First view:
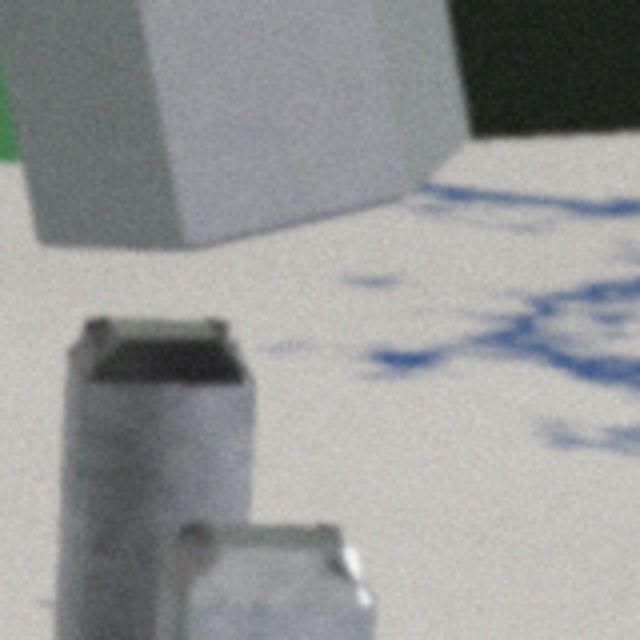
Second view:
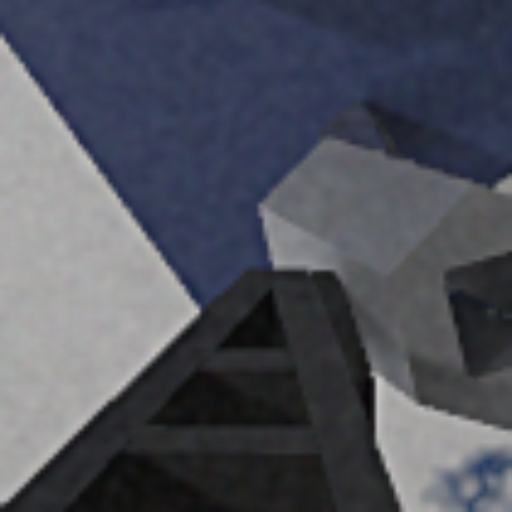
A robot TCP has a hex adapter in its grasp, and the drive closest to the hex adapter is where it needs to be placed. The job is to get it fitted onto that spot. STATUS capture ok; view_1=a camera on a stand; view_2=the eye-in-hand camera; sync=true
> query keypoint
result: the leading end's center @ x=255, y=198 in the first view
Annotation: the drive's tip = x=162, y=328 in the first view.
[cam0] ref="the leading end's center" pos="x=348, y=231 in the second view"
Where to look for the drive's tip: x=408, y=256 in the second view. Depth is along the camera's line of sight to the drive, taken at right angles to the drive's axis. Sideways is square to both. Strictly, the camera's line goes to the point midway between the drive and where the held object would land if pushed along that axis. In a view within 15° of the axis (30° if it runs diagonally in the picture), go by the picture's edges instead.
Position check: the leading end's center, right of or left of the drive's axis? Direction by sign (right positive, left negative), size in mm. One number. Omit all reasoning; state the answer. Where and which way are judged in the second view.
-3.8
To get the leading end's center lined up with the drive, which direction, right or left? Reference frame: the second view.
Right
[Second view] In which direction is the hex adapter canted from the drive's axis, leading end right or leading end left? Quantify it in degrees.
Left, 13 degrees
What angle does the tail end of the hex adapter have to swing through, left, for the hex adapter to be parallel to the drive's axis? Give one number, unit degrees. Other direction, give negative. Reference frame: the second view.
+13
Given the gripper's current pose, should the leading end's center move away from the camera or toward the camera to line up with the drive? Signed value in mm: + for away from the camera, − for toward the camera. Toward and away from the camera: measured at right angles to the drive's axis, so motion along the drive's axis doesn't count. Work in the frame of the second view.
+5.5
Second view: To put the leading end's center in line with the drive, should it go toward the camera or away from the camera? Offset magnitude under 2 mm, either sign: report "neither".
Away
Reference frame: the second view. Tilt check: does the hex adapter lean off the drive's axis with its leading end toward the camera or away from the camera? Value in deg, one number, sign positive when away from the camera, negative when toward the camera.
+3
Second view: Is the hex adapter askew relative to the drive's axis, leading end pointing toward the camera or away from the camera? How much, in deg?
Away, 3 degrees
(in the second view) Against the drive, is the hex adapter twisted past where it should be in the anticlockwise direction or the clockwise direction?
clockwise
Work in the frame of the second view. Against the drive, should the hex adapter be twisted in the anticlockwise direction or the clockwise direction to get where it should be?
anticlockwise
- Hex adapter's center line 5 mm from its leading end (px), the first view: x=228, y=60
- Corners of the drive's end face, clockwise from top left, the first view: x=83, y=313, x=226, y=315, x=242, y=343, x=97, y=342
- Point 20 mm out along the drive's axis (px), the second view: x=444, y=337
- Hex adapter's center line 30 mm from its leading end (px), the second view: x=481, y=299
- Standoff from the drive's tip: 6.0 mm
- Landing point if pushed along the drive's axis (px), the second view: x=341, y=211
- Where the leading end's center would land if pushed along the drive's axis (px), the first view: x=247, y=364
